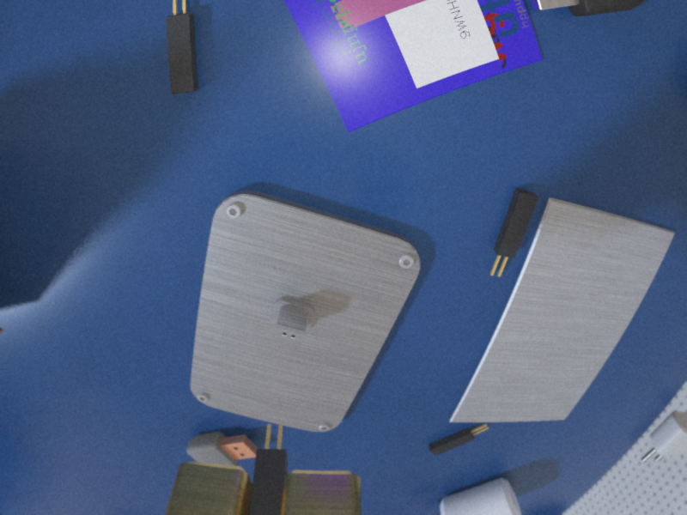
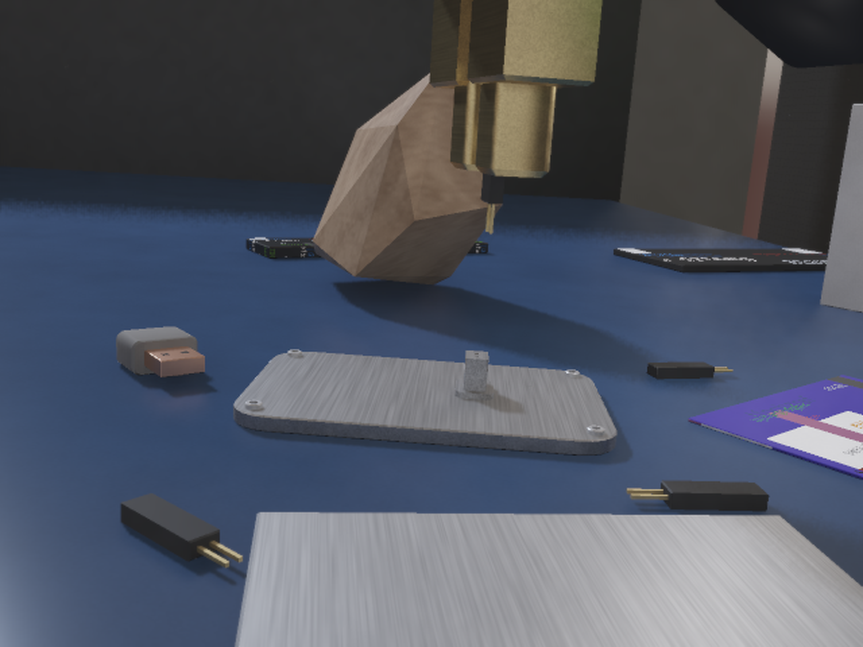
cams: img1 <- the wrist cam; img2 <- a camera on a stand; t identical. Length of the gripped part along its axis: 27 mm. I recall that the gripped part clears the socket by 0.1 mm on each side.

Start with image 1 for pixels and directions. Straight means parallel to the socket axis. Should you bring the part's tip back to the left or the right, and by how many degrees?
The right, 2°

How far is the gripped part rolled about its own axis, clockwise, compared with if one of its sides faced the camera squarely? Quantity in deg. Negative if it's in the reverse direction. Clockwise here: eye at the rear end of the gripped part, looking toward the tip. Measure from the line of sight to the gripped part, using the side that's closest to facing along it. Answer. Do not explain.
-10

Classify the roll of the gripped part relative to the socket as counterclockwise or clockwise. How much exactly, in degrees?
18° counterclockwise

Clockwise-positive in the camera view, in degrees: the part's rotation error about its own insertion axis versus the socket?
-18°

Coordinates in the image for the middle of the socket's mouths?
(288, 335)

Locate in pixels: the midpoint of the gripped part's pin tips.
(275, 425)

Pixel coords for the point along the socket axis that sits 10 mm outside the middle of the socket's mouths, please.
(284, 360)

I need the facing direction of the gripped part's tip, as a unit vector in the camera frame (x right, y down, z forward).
[-0.04, -0.49, 0.87]

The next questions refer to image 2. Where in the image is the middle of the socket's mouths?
(477, 355)

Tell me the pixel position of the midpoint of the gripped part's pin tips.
(488, 232)

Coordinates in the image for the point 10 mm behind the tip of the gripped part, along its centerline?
(492, 191)

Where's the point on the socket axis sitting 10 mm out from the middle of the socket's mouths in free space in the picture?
(480, 316)

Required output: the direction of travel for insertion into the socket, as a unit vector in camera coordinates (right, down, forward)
[-0.06, 0.97, 0.22]

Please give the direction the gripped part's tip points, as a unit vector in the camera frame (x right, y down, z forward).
[-0.07, 0.96, 0.26]

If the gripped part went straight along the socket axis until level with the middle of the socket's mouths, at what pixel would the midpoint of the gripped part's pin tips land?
(479, 355)

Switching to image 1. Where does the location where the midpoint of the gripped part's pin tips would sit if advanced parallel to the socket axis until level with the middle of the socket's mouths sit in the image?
(289, 334)
